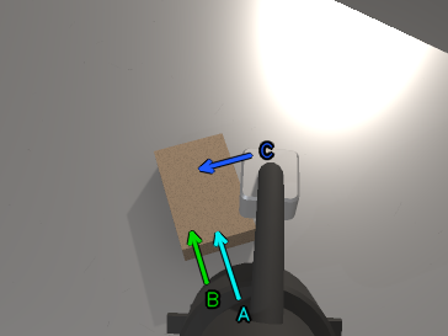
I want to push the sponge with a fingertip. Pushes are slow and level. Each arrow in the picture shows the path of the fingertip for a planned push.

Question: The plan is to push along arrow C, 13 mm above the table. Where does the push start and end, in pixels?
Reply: From (250, 155) to (201, 168)

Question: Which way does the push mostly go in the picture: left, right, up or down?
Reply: left

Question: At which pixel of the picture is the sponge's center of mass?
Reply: (204, 195)

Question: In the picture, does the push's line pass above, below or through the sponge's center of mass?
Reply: Above it

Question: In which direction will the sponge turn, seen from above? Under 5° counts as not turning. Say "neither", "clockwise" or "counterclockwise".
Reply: counterclockwise
